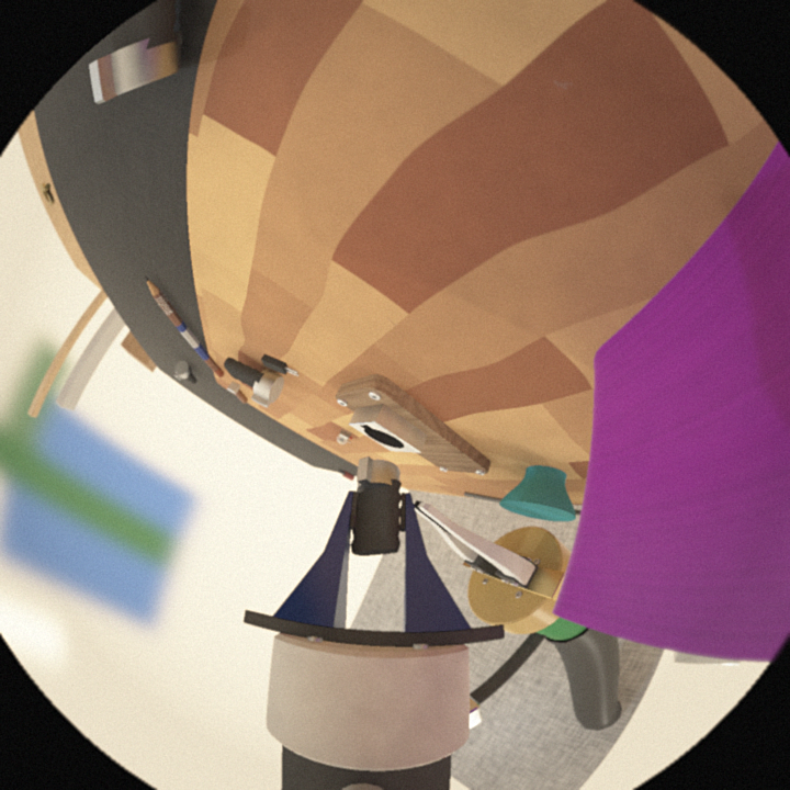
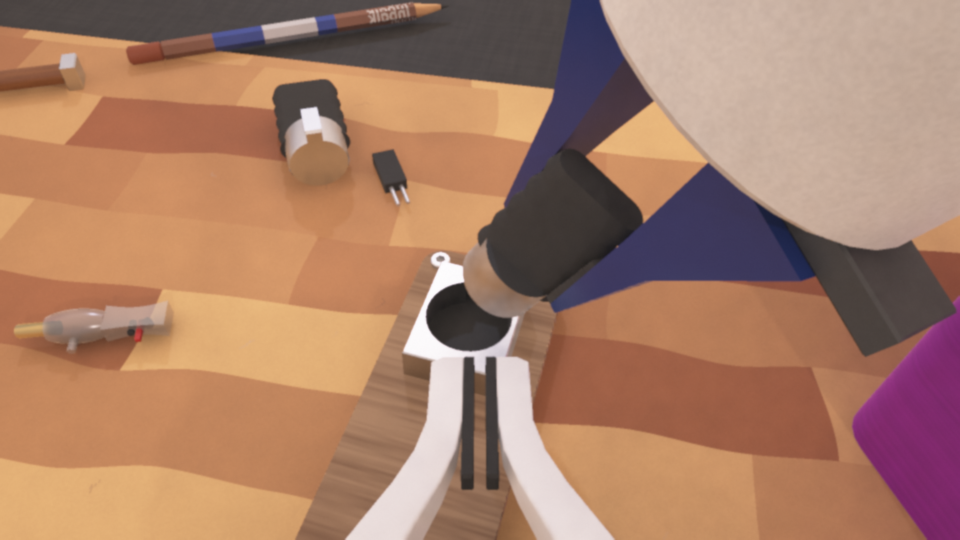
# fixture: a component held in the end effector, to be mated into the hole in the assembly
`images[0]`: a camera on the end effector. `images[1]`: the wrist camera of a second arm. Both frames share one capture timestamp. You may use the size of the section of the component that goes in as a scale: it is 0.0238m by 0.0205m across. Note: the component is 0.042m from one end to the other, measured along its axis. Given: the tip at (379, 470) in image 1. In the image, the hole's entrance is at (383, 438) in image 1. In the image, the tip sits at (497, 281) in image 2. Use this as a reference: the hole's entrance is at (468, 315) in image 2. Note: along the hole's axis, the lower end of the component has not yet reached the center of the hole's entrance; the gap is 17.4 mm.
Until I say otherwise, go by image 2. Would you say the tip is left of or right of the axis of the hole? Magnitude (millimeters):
right, 6.8 mm
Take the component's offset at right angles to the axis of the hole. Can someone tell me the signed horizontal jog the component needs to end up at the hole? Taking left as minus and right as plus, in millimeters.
-6.8 mm
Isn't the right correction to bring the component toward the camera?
No
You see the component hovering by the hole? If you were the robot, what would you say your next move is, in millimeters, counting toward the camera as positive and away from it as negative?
-2.1 mm
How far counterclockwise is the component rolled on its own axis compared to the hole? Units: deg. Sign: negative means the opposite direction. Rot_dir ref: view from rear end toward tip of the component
-13.8
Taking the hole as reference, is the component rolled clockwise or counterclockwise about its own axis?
clockwise
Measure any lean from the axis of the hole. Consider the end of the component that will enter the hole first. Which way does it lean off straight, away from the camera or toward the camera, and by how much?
Away from the camera, 8.0°
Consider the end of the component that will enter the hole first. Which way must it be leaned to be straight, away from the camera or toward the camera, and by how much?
Toward the camera, 8.0°
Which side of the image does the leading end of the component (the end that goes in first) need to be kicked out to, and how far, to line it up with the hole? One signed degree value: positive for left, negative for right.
-27.3°
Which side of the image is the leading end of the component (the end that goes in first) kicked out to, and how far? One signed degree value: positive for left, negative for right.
27.3°
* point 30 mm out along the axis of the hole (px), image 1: (361, 490)
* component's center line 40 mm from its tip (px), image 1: (374, 547)
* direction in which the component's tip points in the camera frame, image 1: [0.02, -0.69, 0.73]
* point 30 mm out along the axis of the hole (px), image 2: (471, 238)
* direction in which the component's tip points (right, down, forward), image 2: [-0.48, 0.45, 0.75]
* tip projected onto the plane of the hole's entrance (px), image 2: (493, 323)
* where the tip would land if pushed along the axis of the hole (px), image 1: (392, 439)
